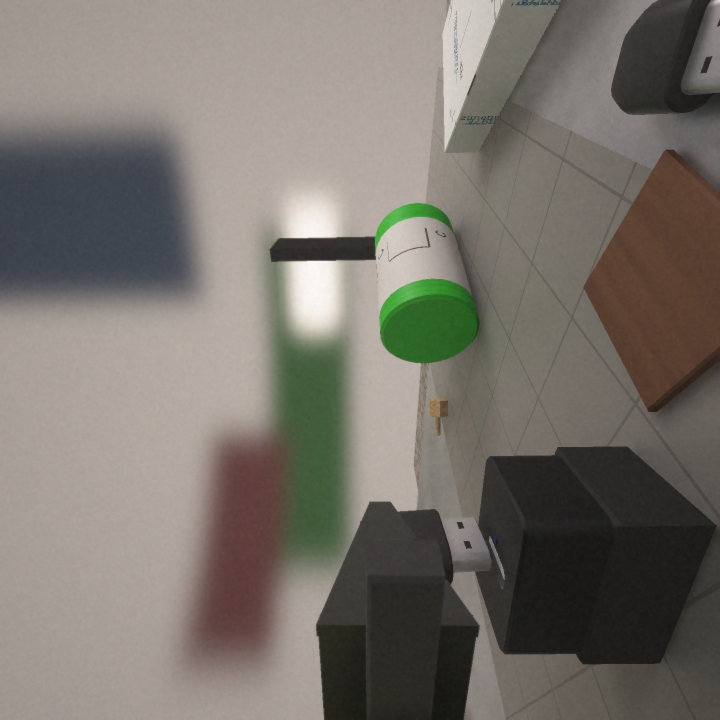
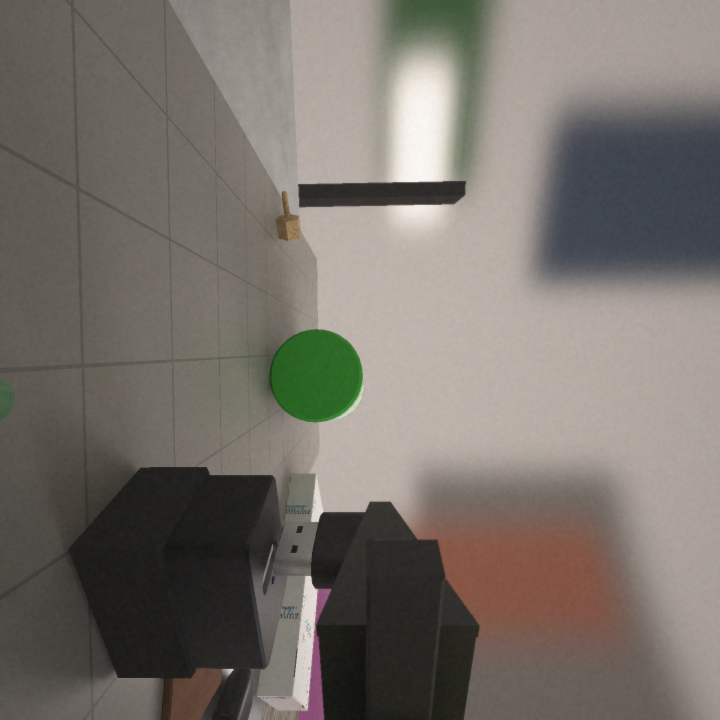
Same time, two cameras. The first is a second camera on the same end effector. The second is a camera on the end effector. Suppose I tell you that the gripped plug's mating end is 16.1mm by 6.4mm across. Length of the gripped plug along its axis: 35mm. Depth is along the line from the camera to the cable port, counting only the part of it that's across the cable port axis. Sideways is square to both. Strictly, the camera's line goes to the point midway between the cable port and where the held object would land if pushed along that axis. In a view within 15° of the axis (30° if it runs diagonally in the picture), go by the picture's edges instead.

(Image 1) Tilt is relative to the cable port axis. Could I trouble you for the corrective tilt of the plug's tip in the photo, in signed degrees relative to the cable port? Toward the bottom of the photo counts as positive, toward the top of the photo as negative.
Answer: +3°
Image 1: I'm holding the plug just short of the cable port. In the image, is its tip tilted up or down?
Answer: Up
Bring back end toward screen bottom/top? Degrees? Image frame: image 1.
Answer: Toward screen top, 3°
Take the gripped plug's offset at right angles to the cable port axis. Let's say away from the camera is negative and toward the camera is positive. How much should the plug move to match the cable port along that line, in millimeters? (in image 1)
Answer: +4.0 mm
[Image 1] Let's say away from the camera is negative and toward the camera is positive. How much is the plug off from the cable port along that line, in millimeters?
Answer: -4.0 mm
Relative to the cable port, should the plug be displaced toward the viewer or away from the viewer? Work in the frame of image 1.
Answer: Toward the viewer
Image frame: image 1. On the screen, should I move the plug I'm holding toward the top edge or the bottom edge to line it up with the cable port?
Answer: bottom
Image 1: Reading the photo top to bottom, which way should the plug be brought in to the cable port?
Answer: Toward the bottom
